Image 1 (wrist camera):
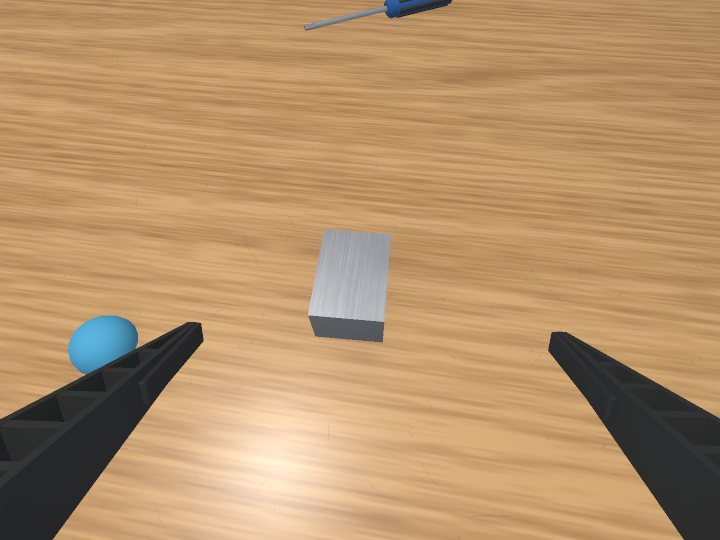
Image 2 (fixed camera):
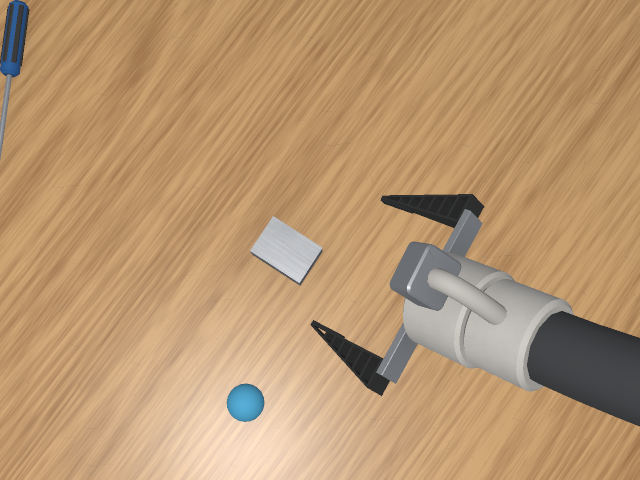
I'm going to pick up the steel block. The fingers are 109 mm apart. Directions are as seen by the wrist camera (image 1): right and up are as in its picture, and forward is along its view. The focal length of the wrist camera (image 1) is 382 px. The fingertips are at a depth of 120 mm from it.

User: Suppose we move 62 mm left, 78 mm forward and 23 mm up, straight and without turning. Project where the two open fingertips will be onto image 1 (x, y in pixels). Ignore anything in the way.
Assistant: (146, 263) and (354, 267)

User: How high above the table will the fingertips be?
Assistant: 25 mm

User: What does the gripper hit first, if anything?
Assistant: The steel block

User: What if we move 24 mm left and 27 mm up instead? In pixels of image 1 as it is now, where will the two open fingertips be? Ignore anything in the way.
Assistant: (127, 246) and (472, 252)

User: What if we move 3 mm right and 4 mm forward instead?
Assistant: (216, 329) and (551, 338)

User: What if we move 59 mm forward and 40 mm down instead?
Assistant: (254, 396) and (485, 404)

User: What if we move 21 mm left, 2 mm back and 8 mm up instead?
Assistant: (132, 306) and (482, 315)

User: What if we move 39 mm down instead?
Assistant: (203, 454) and (549, 468)

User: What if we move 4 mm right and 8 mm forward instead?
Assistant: (225, 327) and (549, 336)

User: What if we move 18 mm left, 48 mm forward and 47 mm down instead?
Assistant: (207, 420) and (453, 429)

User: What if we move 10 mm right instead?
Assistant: (232, 331) and (580, 341)
